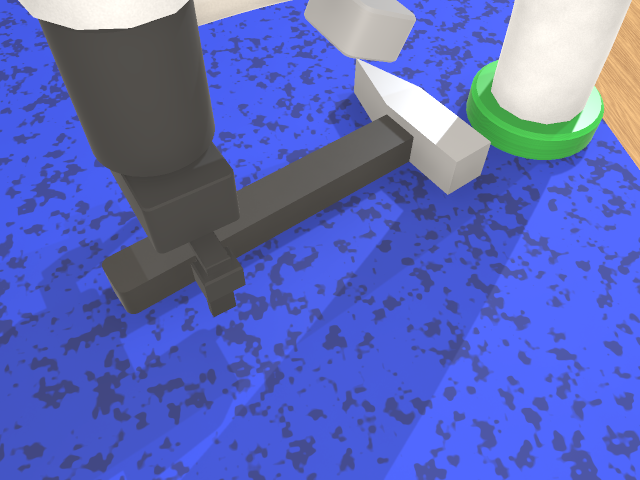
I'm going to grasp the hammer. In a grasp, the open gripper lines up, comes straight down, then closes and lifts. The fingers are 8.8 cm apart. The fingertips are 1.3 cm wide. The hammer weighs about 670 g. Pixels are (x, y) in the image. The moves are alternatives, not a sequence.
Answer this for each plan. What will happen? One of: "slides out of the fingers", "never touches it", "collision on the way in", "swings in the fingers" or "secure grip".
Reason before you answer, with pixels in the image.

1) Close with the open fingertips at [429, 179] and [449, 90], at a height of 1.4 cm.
Way in: clear.
The fingers overlap it by 1.5 cm from their tips.
Width at the pads: 4.1 cm
Once gripped, the pads press on it about 20° from head-on.
Weight: about 670 g
Center of mass: [405, 135], 2.2 cm horizontally from the middle of where it's gripped
That's more twist than the pads can resist.
Answer: swings in the fingers

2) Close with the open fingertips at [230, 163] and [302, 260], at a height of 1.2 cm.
Way in: clear.
The fingers overlap it by 1.0 cm from their tips.
Width at the pads: 2.6 cm
Once gripped, the pads press on it about 5° from head-on.
Weight: about 670 g
Center of mass: [405, 135], 10.8 cm horizontally from the middle of where it's gripped
That's more twist than the pads can resist.
Answer: swings in the fingers
